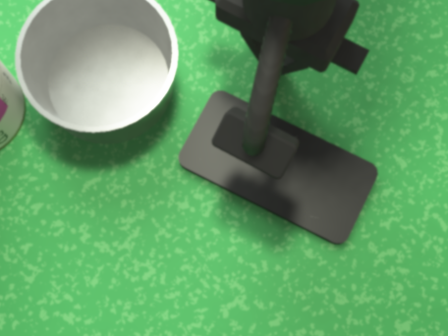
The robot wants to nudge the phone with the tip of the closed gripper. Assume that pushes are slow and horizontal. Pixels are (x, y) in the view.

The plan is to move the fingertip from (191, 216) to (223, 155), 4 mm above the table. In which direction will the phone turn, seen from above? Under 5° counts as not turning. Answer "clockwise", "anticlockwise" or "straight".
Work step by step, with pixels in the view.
In the view, it goes mostly up.
The center of mass is at (277, 166).
The push's line passes left of the center of mass.
Pushing up, left of the center of mass, turns it clockwise.
Answer: clockwise
